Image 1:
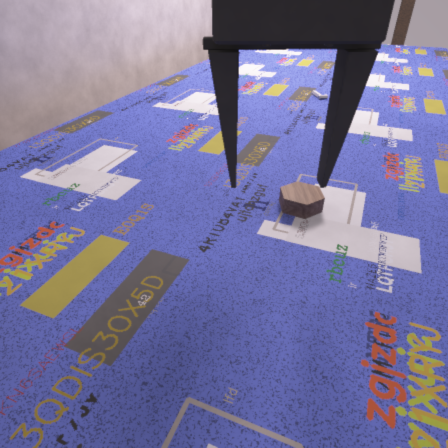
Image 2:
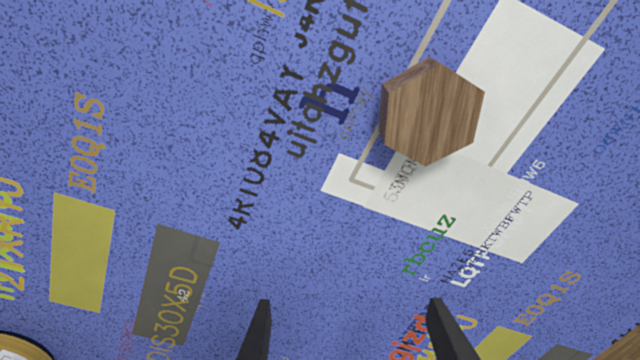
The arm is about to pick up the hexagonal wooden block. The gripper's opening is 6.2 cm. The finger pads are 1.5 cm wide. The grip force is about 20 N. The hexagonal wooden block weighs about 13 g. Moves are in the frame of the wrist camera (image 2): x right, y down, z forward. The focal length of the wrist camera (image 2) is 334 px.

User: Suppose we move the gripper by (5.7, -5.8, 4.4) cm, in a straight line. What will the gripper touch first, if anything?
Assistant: The table

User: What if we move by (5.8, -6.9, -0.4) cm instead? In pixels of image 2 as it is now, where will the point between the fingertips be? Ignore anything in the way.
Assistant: (503, 133)

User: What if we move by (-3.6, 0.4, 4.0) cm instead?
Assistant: (272, 287)
